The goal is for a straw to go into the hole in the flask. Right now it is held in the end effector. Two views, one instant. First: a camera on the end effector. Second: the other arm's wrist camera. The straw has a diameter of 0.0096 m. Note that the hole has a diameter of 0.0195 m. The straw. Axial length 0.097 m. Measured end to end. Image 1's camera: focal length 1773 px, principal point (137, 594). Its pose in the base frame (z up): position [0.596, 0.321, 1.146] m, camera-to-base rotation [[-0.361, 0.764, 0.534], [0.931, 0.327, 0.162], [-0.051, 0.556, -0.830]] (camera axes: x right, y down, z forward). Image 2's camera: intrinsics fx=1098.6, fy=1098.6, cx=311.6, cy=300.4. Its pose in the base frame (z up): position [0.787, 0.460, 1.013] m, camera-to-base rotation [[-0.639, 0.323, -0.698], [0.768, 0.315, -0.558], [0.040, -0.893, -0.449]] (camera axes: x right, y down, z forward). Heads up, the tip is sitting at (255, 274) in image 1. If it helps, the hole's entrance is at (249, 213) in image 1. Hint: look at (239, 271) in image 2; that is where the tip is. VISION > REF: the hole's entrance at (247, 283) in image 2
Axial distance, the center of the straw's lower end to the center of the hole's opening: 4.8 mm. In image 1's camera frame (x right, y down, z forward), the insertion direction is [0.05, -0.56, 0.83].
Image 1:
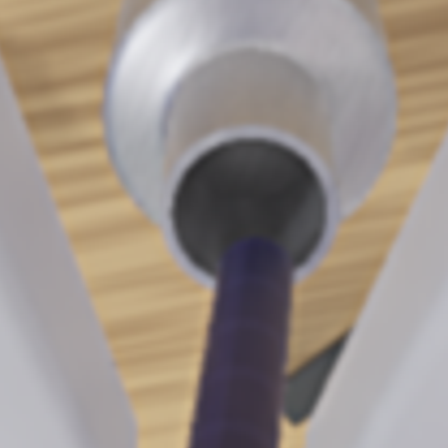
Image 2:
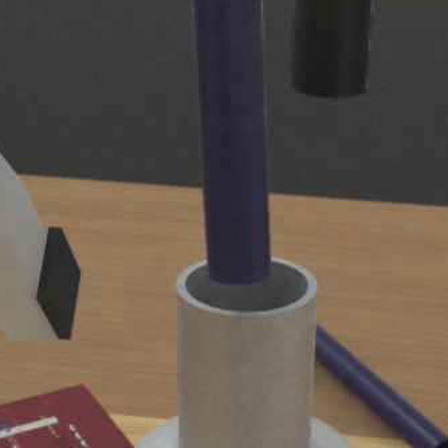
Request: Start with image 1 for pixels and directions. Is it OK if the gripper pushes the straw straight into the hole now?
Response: No. Tilt the straw's rear end 3° to the right, pivoting on its tip. Move the straw 6.0 mm toward the viewer. Then slide it straight in.
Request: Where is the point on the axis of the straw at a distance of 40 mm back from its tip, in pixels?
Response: (236, 428)
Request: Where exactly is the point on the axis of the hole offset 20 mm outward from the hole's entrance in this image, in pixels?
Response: (249, 279)
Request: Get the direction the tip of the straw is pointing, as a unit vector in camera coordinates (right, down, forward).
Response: [0.11, -0.55, 0.83]
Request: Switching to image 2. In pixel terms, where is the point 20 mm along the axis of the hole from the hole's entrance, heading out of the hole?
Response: (248, 163)
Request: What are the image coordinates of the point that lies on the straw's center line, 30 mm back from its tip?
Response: (230, 75)
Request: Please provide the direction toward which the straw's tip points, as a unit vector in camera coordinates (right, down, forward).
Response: [0.01, 0.90, 0.43]
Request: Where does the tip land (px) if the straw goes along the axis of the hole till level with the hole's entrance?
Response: (239, 300)
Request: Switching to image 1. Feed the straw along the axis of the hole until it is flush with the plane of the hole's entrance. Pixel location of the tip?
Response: (255, 258)
